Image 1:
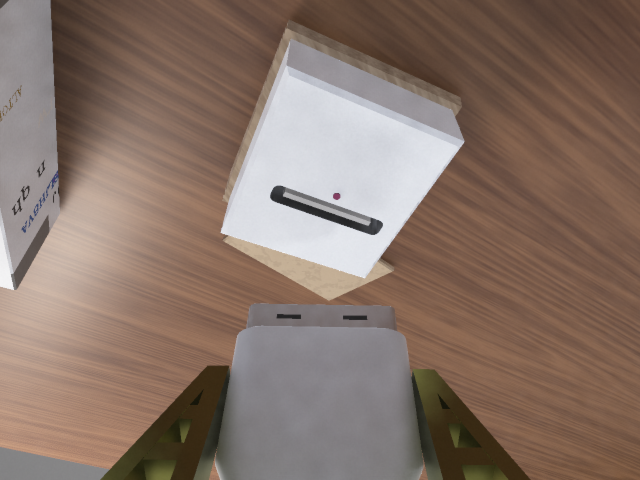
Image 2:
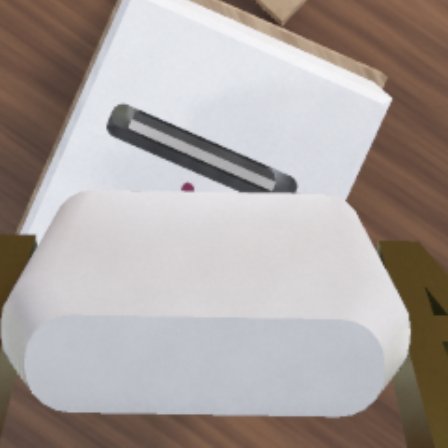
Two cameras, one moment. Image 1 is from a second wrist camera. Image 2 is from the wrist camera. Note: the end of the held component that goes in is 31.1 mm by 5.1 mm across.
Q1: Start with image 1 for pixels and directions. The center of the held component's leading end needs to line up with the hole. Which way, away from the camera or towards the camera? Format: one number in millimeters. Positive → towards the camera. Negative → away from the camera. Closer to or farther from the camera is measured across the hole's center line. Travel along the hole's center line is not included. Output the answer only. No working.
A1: 1.3
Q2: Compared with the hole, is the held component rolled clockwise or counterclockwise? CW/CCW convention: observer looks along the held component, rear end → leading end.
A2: counterclockwise
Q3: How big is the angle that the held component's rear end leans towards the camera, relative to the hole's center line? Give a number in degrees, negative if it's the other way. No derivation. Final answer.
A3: 0
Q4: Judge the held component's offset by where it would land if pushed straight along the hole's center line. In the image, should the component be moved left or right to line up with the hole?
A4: Right
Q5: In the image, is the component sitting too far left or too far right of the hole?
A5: Left
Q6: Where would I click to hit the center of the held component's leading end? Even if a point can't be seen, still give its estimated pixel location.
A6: (322, 311)
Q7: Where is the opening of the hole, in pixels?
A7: (327, 211)
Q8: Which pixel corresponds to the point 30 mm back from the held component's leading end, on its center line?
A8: (319, 451)
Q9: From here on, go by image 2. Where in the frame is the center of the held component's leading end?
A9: (207, 212)
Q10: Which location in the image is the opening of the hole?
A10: (202, 156)
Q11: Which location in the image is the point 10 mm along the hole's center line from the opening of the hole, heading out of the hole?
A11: (201, 173)
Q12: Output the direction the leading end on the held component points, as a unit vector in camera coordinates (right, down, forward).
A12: [0.00, -0.06, 1.00]
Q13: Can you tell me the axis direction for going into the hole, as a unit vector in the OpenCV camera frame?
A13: [0.00, -0.06, 1.00]
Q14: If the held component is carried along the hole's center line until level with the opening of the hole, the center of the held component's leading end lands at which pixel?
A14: (208, 148)
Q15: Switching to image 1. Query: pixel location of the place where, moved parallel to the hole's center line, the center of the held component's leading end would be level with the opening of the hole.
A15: (323, 215)
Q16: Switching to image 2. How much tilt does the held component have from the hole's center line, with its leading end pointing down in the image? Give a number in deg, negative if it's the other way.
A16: 0
